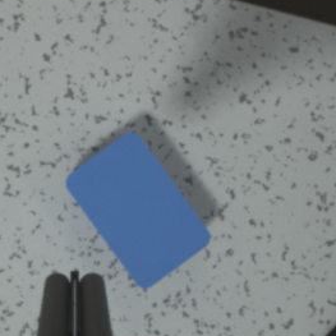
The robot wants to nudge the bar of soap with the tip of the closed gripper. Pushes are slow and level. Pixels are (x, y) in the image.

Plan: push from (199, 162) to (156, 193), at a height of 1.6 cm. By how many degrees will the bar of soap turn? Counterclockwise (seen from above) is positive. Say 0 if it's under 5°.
0
